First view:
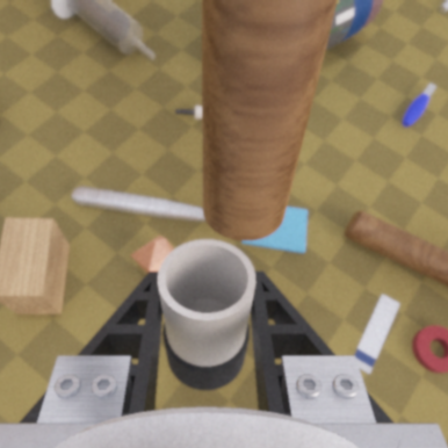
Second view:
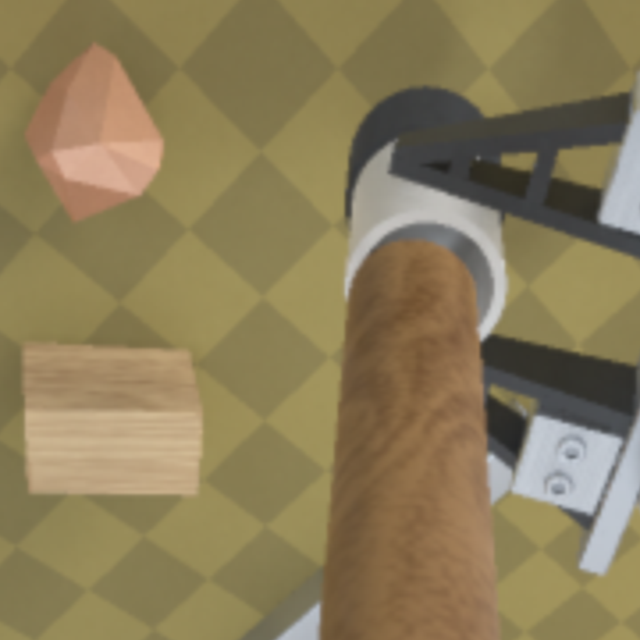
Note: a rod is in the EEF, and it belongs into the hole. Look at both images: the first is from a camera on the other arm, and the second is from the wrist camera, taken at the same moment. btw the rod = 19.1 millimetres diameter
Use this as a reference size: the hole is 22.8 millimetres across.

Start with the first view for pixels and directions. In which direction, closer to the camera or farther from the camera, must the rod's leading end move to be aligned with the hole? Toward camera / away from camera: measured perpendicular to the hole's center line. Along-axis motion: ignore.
Closer

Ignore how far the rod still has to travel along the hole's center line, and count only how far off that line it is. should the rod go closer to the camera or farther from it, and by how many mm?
closer to the camera, 5 mm

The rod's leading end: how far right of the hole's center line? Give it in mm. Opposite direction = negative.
8

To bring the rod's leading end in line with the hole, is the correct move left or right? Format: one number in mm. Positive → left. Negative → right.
8

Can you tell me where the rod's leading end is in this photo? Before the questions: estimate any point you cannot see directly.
[242, 215]

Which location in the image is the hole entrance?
[206, 276]

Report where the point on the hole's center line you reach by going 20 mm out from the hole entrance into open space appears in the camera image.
[207, 227]

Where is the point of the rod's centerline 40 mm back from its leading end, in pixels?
[264, 31]

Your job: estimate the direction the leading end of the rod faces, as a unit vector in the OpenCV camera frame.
[-0.01, 0.56, 0.83]

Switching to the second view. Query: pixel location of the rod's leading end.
[412, 295]

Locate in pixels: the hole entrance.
[425, 290]

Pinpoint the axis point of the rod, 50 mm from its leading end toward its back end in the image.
[410, 495]

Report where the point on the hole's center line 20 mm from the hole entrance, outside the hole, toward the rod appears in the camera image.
[426, 351]

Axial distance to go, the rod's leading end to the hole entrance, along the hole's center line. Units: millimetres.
20 mm

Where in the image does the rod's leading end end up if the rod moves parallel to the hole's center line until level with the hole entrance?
[412, 236]

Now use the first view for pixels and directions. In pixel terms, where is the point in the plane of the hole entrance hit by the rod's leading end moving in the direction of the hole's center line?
[236, 265]
